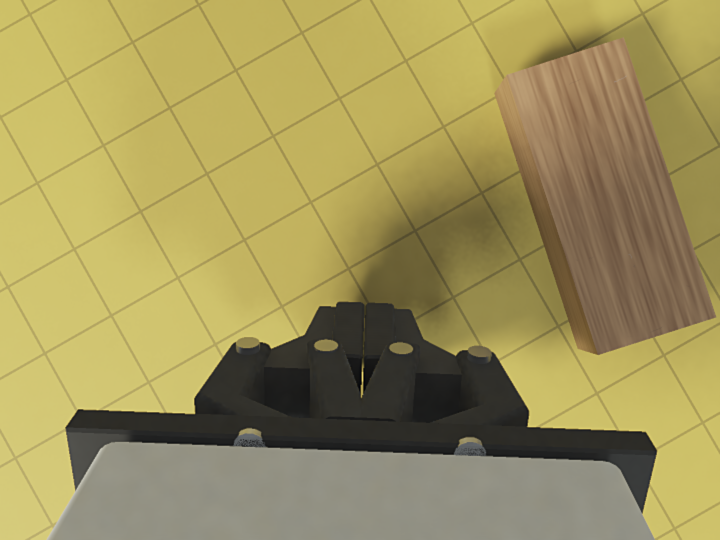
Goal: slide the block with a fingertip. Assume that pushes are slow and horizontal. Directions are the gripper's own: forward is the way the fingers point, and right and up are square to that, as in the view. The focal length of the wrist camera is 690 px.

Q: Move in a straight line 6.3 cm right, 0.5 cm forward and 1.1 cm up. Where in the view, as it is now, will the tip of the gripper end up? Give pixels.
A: [640, 300]

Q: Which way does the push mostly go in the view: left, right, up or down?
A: right

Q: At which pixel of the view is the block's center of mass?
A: [599, 199]

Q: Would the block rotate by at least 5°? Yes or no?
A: Yes
